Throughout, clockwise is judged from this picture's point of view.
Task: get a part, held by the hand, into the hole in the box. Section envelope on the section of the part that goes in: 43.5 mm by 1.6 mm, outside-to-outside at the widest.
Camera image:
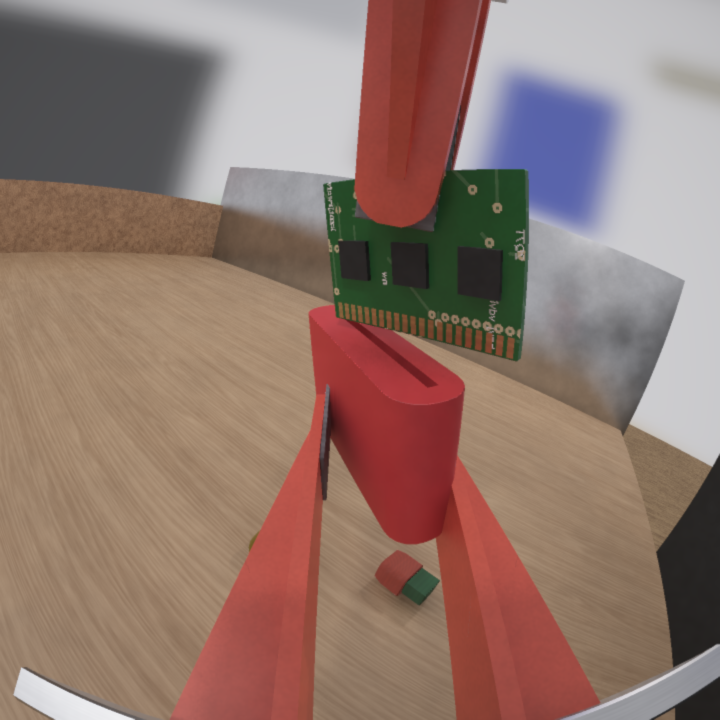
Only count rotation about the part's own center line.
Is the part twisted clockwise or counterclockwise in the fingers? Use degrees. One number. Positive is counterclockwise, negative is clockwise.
-23
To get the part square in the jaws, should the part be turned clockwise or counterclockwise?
Counterclockwise
